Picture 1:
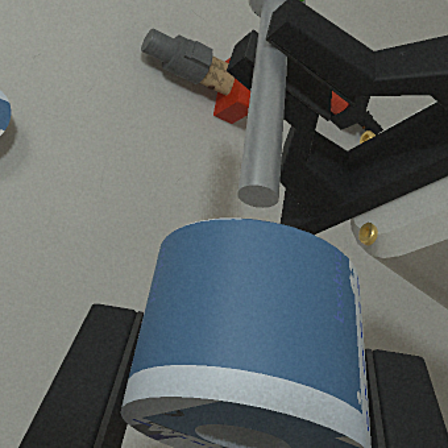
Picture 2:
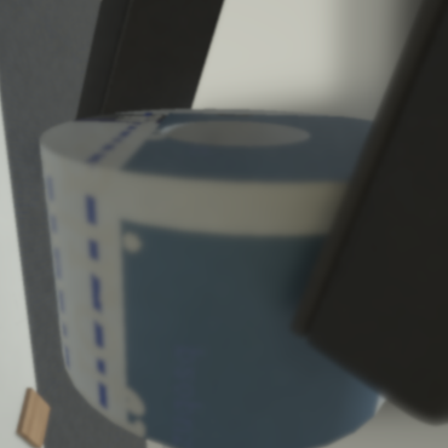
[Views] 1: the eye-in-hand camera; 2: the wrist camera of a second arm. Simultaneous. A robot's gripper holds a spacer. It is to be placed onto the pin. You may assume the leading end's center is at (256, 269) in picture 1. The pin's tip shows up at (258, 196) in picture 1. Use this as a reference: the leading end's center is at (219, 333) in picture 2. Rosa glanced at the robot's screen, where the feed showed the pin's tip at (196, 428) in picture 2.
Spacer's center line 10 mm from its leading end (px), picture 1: (249, 351)
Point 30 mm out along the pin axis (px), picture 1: (235, 434)
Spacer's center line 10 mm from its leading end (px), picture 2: (226, 235)
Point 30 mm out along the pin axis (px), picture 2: (208, 140)
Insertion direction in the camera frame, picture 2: [0.00, 0.91, 0.42]
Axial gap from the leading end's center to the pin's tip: 12 mm
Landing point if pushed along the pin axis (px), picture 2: (213, 428)
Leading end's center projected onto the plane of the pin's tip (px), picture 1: (263, 192)
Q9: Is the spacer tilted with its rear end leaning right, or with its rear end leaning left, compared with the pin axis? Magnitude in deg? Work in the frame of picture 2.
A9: 0°
